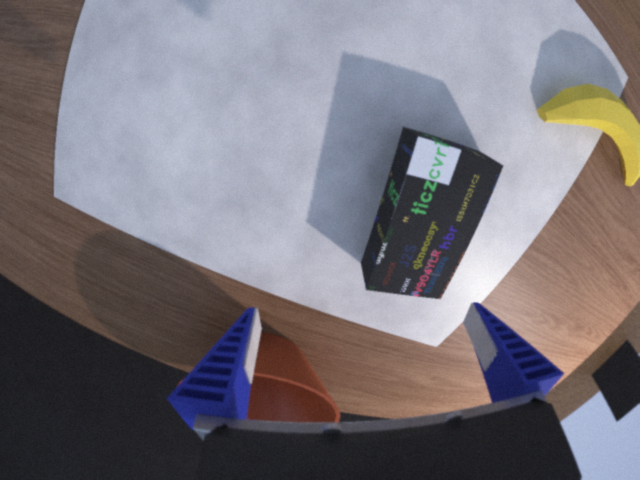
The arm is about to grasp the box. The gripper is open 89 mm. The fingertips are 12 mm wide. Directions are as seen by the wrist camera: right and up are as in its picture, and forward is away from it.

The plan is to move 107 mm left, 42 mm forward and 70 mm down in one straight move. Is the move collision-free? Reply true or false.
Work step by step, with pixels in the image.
Path of the gripper's tip: (368, 318) to (185, 397)
Height above the table: 91 mm to 91 mm
Nothing is in the way.
Answer: true
